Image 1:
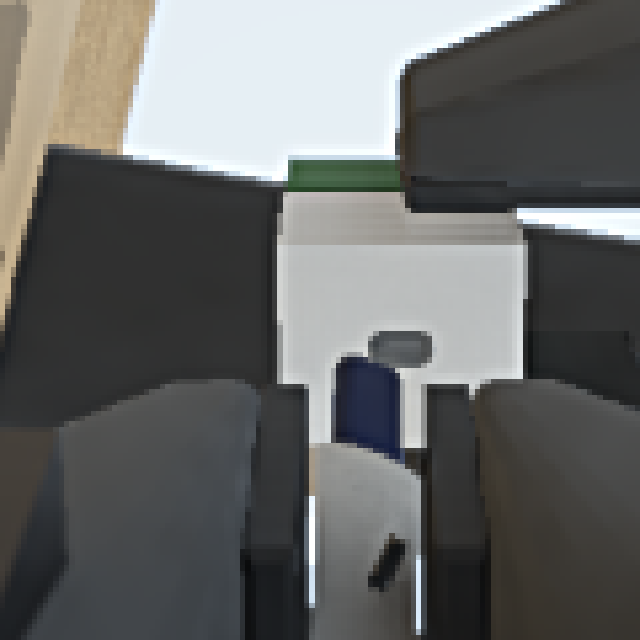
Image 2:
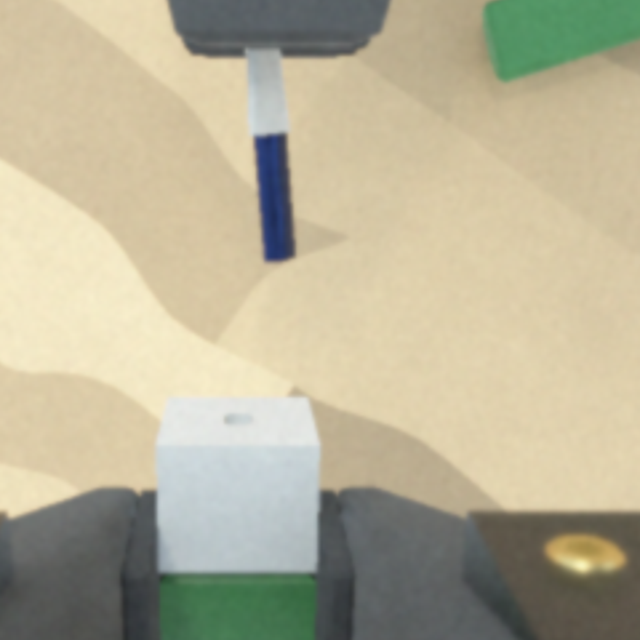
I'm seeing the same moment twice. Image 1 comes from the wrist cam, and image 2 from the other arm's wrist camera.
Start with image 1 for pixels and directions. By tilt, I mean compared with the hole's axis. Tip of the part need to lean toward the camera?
No

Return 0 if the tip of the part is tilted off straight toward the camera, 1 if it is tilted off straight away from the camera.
0

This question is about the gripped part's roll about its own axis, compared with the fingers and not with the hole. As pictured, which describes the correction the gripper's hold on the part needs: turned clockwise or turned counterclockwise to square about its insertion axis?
It needs to be turned counterclockwise.

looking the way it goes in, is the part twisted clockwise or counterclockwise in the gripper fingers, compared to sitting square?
clockwise

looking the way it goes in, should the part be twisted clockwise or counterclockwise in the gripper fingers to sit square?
counterclockwise

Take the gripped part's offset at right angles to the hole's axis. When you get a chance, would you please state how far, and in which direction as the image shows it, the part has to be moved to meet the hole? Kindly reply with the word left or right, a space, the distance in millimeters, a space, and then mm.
right 2.3 mm

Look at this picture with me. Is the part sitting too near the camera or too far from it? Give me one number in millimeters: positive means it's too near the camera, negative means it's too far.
+4.3 mm

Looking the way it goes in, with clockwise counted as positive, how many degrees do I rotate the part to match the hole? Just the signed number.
-24

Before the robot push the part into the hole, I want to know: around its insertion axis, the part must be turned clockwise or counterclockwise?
Counterclockwise

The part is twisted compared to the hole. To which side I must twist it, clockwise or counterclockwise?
Counterclockwise
